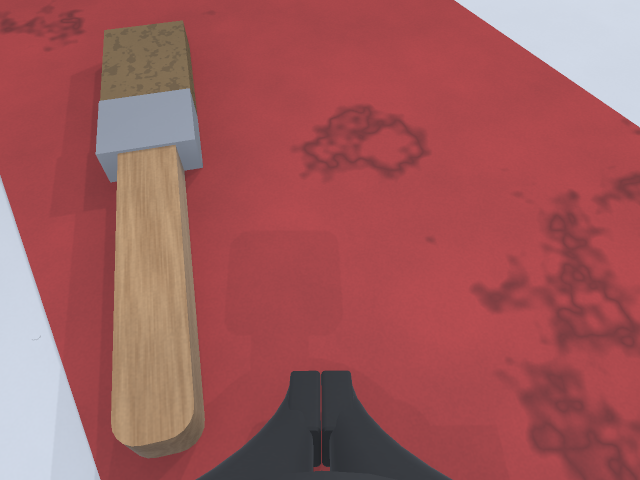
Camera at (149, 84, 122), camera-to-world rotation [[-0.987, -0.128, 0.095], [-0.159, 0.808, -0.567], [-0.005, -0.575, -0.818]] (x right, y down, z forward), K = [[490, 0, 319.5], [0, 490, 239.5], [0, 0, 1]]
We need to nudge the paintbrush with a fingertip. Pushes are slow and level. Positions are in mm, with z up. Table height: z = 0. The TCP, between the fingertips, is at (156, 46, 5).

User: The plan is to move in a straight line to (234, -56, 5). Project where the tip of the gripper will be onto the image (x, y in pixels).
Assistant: (157, 88)

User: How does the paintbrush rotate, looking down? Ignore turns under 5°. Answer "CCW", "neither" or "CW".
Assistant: CCW
